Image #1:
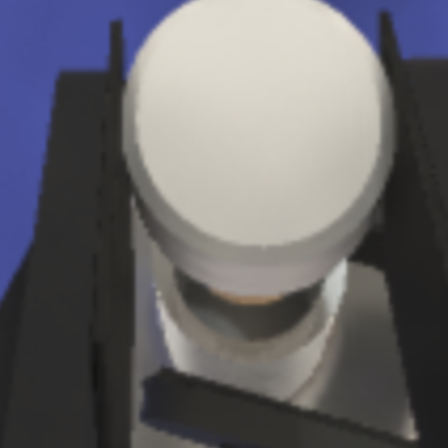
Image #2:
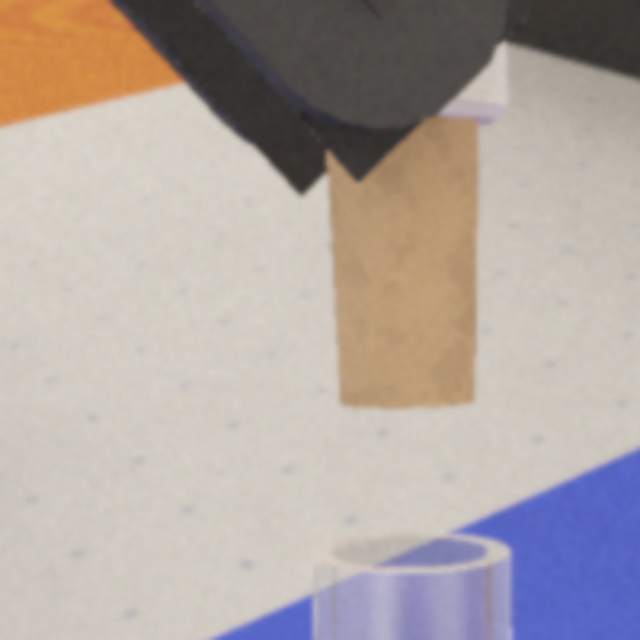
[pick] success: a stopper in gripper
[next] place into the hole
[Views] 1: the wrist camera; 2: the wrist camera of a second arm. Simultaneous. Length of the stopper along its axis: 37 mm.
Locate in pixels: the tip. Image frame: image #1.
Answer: [250, 227]

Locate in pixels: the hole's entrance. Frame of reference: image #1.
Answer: [249, 256]

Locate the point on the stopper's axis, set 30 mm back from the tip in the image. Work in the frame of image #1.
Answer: [256, 140]

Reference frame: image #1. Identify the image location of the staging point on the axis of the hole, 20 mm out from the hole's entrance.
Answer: [252, 209]

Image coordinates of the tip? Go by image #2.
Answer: [407, 402]

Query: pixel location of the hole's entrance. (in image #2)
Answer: [410, 551]

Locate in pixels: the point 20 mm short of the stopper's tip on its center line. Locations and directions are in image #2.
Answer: [402, 161]

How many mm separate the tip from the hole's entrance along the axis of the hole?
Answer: 12.7 mm

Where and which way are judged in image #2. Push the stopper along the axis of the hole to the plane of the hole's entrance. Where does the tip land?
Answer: [410, 551]

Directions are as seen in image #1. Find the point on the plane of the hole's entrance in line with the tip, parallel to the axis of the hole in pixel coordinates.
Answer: [249, 256]
